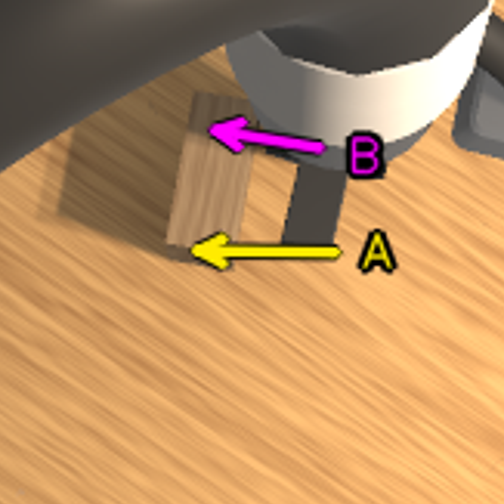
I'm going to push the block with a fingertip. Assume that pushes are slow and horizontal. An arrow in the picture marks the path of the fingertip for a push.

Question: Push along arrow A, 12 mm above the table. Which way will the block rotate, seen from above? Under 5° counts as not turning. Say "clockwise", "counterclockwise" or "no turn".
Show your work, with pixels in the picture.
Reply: The push goes from (335, 252) to (198, 250).
In the picture, it goes mostly left.
The center of mass is at (213, 181).
The push's line passes below the center of mass.
Pushing left, below the center of mass, turns it clockwise.
Answer: clockwise
